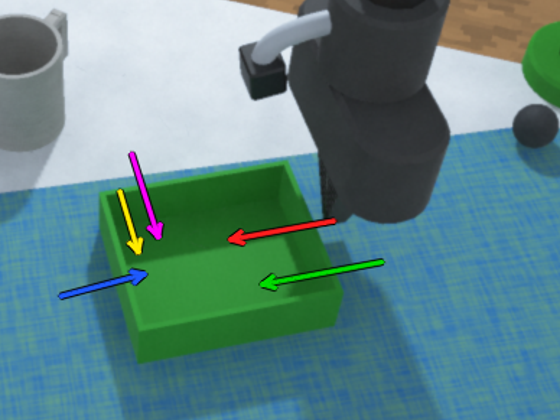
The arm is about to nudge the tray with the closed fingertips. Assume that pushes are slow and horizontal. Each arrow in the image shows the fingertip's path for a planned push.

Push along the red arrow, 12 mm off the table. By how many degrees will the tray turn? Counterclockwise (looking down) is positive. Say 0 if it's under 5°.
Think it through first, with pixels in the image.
The push goes from (333, 220) to (231, 239).
In the image, it goes mostly left.
The center of mass is at (214, 263).
The push's line passes above the center of mass.
Pushing left, above the center of mass, turns it counterclockwise.
Answer: 6
